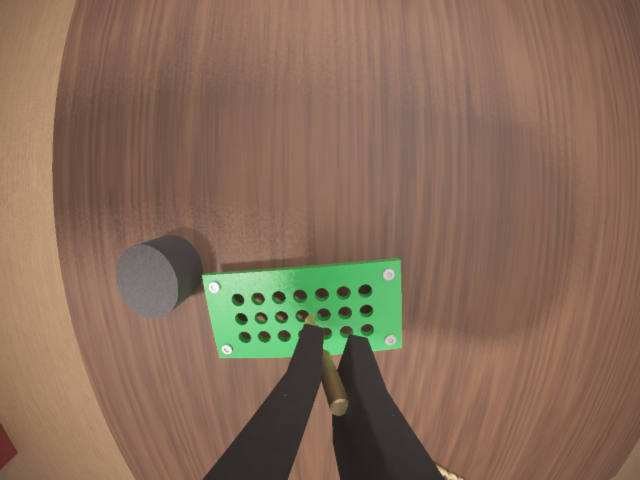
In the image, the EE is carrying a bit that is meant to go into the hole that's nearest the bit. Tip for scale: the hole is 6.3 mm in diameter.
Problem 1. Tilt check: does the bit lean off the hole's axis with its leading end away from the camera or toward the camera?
away
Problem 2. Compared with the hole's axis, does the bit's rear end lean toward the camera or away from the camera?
toward
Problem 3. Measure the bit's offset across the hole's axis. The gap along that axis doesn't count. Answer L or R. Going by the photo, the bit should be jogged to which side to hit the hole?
L
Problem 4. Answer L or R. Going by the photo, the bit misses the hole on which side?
R
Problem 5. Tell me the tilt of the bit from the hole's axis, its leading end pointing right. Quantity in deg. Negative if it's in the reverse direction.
-10
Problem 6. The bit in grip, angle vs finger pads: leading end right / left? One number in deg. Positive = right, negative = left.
-9
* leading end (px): (309, 317)
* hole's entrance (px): (302, 316)
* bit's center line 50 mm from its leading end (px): (329, 377)
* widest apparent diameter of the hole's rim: 14 px
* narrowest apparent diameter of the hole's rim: 13 px
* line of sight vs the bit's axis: 22°
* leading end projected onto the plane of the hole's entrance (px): (309, 317)
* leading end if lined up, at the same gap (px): (302, 316)
